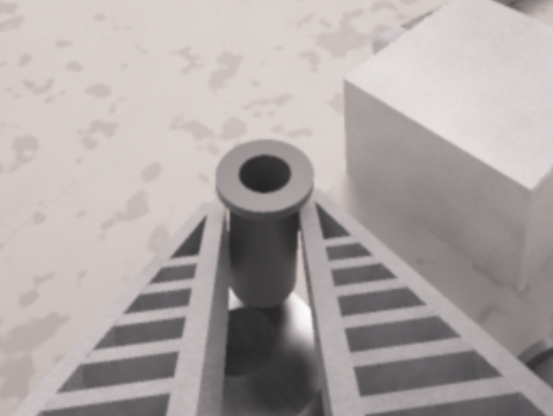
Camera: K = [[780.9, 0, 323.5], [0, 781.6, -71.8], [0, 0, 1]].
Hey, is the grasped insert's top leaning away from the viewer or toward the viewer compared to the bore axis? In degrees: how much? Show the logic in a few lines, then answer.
Tip at (263, 278)
20 mm back along its center line: (264, 197)
If it were straight, that would be at (254, 201)
The difference has a component of 2.1 px away from the viewer
At about 4.55 px/mm, that's 2.1 / 4.55 = 0.5 mm
Its top leans asin(0.5 / 20) = 1° that way, so its tip points toward the viewer
So: 1° away
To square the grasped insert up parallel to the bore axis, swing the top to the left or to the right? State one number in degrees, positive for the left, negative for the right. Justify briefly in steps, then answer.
Tip at (263, 278)
20 mm back along its center line: (264, 197)
If it were straight, that would be at (254, 201)
The difference has a component of 10.4 px to the right
At about 5.89 px/mm, that's 10.4 / 5.89 = 1.8 mm
Its top leans asin(1.8 / 20) = 5° that way, so its tip points to the left
So: +5
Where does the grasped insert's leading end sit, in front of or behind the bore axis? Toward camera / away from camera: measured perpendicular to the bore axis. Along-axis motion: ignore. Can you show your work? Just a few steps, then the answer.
Tip at (263, 278), bore at (239, 340)
Gap along the axis ≈ 5.1 mm
Pushed straight in, it lands at (265, 295)
Its miss has a component of 38.7 px away from the viewer
Scale that way ≈ 5.0 px/mm
Offset = 38.7 / 5.0 = 7.7 mm
So: behind
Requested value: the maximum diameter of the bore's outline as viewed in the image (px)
76
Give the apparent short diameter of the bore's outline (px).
66
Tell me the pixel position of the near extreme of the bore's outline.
(243, 375)
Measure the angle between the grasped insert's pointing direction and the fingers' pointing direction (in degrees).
61
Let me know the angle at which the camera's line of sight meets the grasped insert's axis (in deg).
39
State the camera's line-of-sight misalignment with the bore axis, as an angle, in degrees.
34
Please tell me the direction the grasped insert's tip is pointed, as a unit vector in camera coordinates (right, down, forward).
[-0.05, 0.89, 0.45]
